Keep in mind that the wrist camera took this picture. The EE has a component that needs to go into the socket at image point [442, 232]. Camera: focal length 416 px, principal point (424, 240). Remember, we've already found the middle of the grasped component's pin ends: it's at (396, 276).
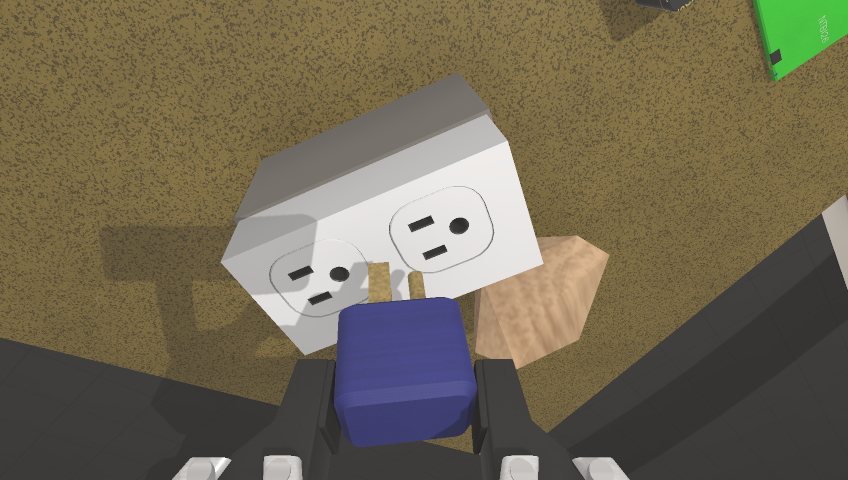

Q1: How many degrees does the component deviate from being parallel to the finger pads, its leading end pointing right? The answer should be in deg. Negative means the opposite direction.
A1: -6
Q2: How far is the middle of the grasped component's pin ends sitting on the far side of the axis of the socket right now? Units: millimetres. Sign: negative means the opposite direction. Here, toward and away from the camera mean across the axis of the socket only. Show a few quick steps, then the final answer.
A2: Leading end at (396, 276), socket at (442, 232)
Gap along the axis ≈ 10.8 mm
Pushed straight in, it lands at (394, 256)
Its miss has a component of 13.4 px to the far side
Scale that way ≈ 2.44 px/mm
Offset = 13.4 / 2.44 = 5.5 mm
=> 5.5
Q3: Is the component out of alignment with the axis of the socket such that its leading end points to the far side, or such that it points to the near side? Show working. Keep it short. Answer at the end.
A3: If it were straight, the component would be seen about 39° from end-on
It's seen about 47° from end-on
Its rear end leans 47 - 39 = 8° to the far side, so its leading end points to the near side
=> Near side
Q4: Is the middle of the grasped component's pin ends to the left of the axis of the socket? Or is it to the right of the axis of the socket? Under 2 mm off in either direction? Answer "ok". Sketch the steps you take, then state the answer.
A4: Leading end at (396, 276), socket at (442, 232)
Gap along the axis ≈ 10.8 mm
Pushed straight in, it lands at (394, 256)
Its miss has a component of 52.0 px left
Scale that way ≈ 3.0 px/mm
Offset = 52.0 / 3.0 = 17.3 mm
=> Left
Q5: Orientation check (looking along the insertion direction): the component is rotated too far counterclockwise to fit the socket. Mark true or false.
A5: False
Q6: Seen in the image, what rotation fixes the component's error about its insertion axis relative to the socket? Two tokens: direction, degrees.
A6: anticlockwise 21
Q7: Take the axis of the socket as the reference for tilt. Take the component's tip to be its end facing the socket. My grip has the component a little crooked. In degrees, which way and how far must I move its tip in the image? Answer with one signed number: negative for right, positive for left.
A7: 2°
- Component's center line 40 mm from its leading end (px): (406, 395)
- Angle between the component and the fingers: 8 degrees
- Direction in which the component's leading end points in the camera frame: [-0.11, -0.67, 0.74]
